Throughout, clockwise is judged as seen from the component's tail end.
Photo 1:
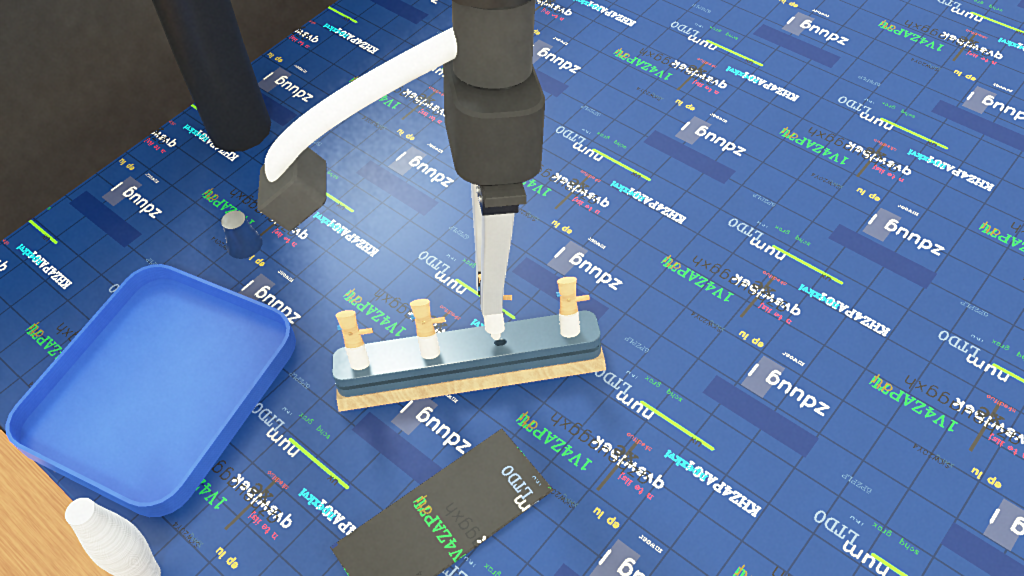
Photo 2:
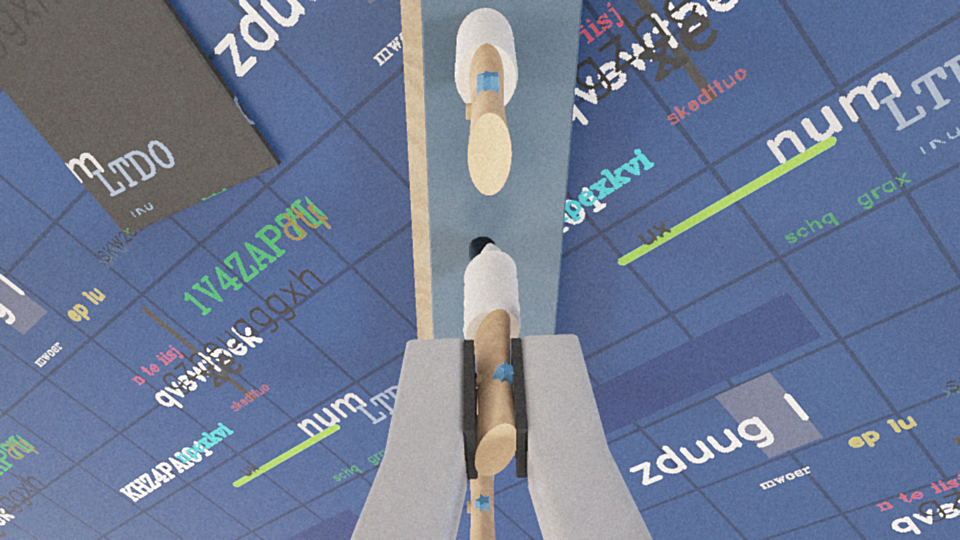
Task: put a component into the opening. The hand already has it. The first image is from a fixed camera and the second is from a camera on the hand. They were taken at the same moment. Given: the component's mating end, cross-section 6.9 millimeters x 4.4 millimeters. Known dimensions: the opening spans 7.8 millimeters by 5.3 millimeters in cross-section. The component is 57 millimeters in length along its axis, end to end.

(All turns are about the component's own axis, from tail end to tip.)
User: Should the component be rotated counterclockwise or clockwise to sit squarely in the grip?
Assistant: counterclockwise
